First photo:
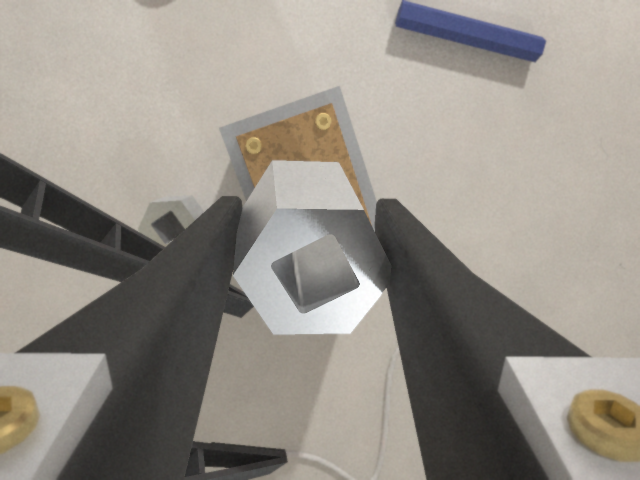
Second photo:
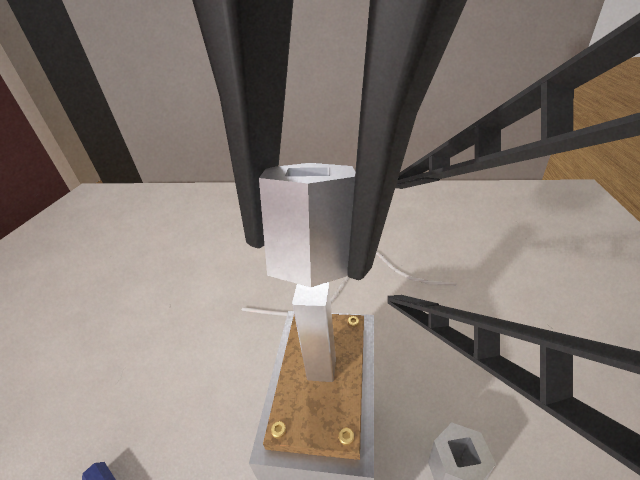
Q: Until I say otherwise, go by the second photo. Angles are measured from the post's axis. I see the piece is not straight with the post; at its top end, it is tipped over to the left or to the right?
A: It is tipped to the right.
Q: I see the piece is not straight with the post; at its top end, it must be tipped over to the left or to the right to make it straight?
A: It must be tipped to the left.
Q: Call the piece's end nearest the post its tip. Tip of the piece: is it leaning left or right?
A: Left.
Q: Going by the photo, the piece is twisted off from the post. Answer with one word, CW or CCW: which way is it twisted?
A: CCW
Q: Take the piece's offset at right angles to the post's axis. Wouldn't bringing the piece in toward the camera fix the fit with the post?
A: No
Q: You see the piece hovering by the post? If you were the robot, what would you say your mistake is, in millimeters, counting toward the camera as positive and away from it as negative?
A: +8.4 mm
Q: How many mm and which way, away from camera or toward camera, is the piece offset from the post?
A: 8.4 mm toward the camera.
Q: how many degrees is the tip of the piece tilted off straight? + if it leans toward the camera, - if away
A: +14°
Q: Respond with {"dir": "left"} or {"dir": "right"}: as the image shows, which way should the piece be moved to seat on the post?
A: {"dir": "left"}
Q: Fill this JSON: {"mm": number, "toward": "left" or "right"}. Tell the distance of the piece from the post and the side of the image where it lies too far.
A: {"mm": 1.5, "toward": "right"}
